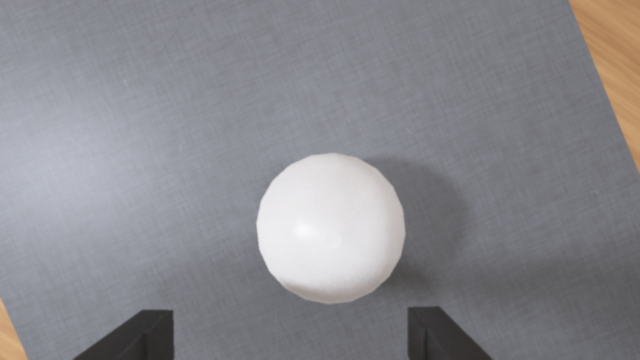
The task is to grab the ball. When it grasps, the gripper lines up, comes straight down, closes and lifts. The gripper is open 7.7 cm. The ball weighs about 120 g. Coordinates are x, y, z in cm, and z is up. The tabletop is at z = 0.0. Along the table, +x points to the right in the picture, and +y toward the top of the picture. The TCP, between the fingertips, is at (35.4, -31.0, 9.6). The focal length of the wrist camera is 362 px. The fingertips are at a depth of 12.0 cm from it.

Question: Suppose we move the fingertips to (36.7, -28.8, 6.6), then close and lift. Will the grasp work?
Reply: No.

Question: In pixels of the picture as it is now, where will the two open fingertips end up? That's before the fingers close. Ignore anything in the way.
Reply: (234, 248) and (421, 246)

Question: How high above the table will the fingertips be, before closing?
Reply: 6.6 cm
